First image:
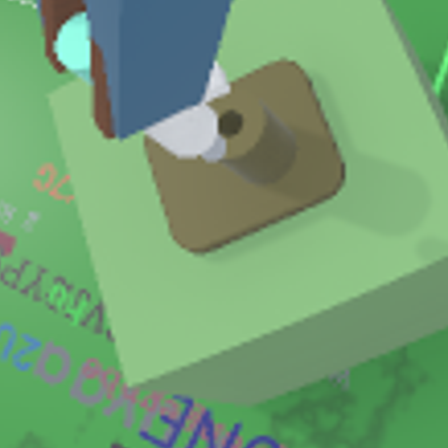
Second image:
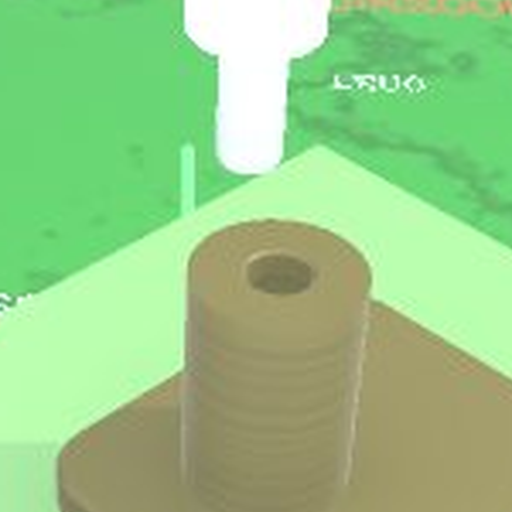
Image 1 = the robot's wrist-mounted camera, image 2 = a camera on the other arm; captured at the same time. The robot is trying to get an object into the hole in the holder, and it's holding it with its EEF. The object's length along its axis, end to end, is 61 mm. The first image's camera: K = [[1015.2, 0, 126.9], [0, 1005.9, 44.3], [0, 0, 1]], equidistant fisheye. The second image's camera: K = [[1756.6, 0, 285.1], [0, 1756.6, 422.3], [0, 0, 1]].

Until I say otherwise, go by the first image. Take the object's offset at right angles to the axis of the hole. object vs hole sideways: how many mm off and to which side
1.0 mm, left
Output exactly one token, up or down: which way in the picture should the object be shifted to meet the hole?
up
